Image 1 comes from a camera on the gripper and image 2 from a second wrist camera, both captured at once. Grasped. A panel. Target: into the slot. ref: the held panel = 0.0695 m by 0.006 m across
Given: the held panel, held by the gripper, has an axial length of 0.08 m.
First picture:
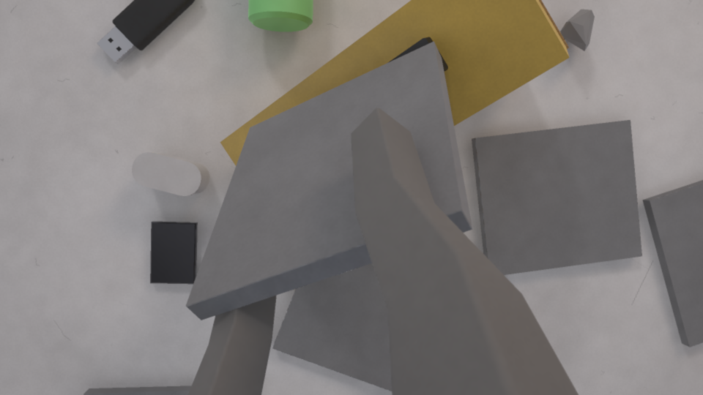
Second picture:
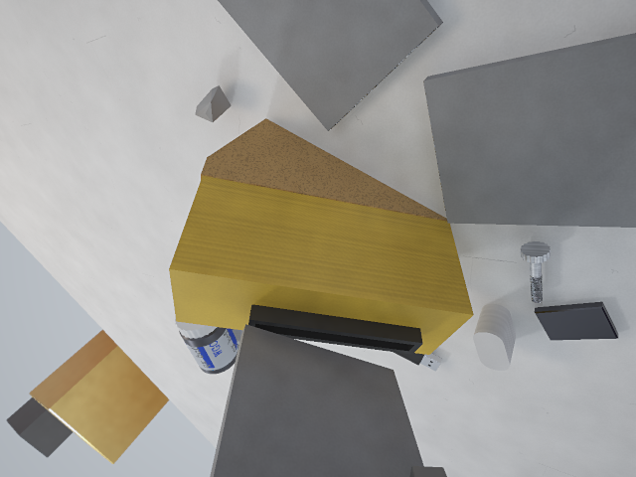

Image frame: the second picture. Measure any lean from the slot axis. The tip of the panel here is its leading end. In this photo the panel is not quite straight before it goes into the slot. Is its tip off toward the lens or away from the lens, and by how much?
Away from the lens, 25.7°

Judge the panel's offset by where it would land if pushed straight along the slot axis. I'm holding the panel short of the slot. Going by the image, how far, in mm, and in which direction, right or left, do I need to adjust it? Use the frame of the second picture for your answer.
6.7 mm, right

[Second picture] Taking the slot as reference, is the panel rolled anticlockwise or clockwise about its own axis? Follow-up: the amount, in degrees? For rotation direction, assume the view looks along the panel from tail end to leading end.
10.5° clockwise

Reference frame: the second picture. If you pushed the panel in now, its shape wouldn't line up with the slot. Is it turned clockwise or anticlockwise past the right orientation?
It's turned clockwise past it.

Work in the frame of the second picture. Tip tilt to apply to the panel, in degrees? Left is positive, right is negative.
-4.7°

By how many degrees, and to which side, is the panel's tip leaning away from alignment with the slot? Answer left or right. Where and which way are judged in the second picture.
4.7 degrees, left

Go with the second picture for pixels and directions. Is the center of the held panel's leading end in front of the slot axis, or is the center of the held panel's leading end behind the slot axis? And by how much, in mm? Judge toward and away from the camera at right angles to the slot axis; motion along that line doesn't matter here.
4.8 mm behind

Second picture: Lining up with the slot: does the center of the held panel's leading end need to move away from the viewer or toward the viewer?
Toward

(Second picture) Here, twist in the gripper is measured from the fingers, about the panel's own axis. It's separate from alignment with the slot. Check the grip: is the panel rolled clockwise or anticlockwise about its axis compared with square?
Clockwise
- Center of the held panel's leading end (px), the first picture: (340, 94)
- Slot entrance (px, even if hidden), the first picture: (342, 115)
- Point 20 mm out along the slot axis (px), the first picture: (320, 126)
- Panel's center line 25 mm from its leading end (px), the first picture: (335, 135)
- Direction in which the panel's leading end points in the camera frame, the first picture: [0.05, -0.63, 0.77]
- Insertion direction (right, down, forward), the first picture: [0.33, -0.31, 0.89]
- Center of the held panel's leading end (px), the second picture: (320, 352)
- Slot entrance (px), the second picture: (335, 338)
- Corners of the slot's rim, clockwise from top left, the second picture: (255, 323), (414, 345), (408, 351), (254, 330)
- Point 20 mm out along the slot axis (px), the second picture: (335, 384)
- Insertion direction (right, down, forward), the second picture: [0.04, -0.76, 0.65]
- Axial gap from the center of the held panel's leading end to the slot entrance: 4.7 mm
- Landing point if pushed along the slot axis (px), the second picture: (320, 342)
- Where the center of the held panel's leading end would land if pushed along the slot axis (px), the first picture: (345, 92)

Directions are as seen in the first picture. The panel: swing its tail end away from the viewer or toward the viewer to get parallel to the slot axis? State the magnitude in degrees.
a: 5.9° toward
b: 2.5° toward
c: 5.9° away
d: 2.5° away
c
